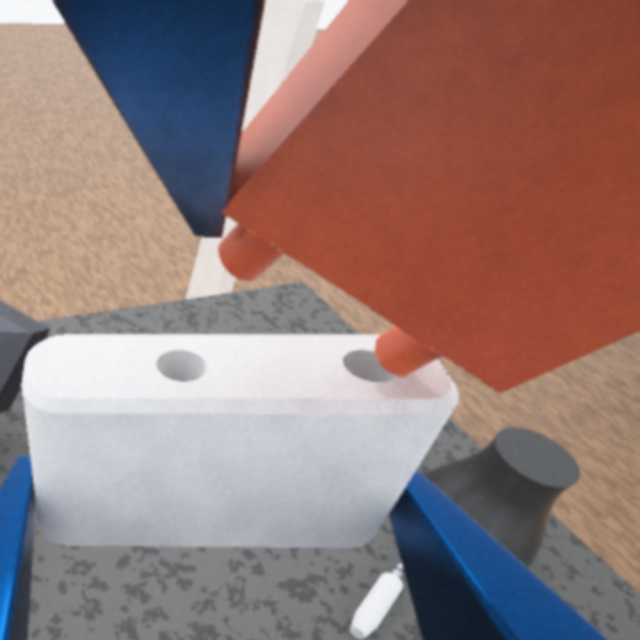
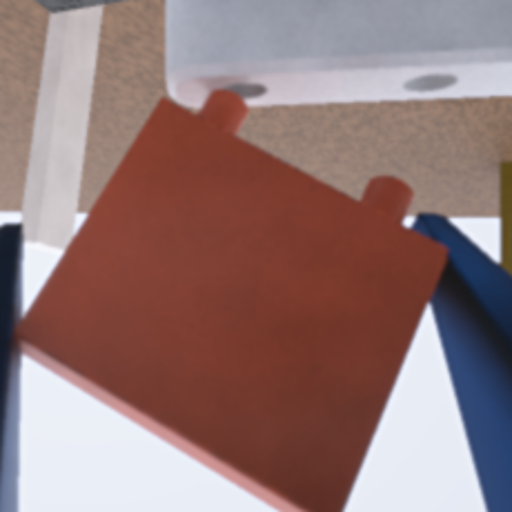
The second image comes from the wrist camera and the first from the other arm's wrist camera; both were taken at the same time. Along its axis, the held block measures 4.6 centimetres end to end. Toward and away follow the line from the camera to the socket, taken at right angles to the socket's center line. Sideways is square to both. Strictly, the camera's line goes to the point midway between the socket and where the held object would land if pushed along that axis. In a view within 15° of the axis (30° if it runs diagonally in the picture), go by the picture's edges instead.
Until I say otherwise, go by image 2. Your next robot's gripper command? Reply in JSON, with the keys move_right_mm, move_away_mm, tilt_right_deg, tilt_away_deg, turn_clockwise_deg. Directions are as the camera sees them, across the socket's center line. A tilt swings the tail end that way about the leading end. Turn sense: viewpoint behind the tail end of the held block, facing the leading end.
{"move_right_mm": 3.8, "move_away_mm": -0.5, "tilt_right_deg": 24, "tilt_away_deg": 21, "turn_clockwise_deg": -10}
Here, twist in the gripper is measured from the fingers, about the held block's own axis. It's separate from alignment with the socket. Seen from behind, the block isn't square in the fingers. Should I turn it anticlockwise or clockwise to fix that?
anticlockwise
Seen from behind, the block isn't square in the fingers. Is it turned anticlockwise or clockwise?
clockwise
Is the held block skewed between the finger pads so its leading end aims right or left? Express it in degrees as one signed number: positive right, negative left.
32
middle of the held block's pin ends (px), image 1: (315, 312)
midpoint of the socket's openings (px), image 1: (275, 365)
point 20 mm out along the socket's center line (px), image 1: (314, 229)
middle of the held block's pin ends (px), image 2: (309, 143)
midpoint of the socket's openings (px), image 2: (334, 87)
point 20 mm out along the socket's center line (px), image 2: (342, 223)
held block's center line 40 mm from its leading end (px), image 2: (183, 385)
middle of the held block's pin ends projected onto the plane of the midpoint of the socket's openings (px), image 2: (307, 91)
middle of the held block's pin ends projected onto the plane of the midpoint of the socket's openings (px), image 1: (300, 360)
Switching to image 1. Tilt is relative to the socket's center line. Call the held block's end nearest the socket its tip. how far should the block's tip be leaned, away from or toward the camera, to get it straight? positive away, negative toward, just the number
-4°
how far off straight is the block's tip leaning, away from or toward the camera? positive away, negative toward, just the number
+4°
